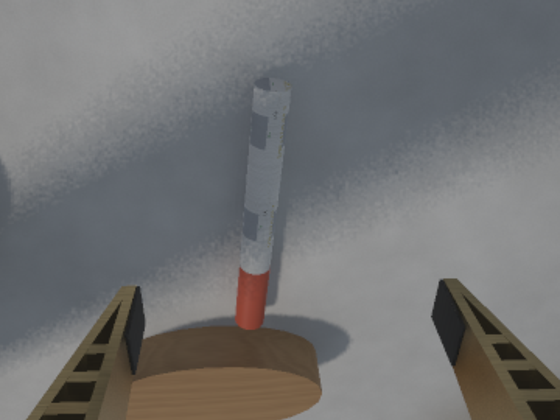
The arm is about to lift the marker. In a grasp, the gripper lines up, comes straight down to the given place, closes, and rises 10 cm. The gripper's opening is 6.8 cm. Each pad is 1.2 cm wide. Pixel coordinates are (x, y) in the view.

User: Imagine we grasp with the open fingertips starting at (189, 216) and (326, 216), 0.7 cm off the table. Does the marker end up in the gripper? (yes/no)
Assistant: yes
